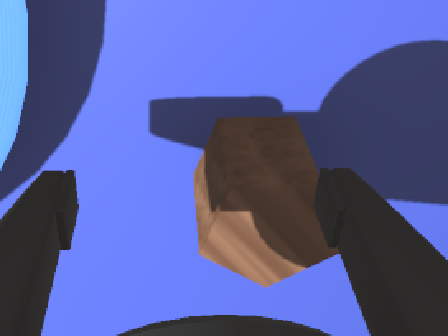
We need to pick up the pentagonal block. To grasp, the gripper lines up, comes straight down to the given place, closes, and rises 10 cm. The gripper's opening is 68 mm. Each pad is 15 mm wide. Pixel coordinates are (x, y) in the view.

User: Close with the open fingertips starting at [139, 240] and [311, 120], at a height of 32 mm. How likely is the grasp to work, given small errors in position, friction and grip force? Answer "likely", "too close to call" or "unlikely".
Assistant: unlikely
